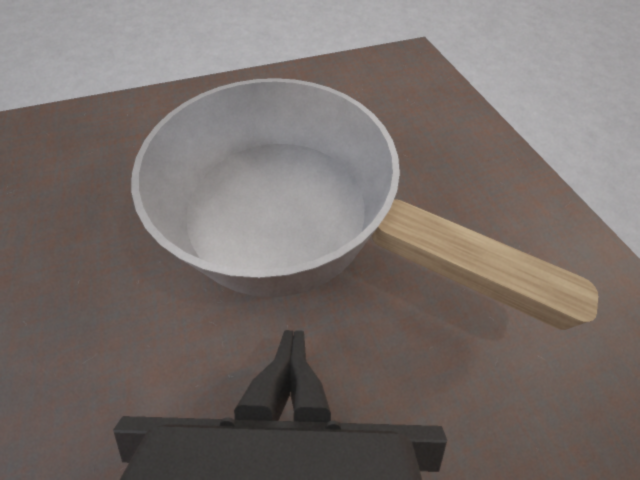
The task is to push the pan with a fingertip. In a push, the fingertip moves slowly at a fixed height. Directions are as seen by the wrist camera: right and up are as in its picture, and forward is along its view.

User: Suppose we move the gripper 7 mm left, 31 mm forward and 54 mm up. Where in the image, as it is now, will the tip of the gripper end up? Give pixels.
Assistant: [286, 238]

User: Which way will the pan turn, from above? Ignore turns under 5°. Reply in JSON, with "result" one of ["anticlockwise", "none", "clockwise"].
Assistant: {"result": "none"}
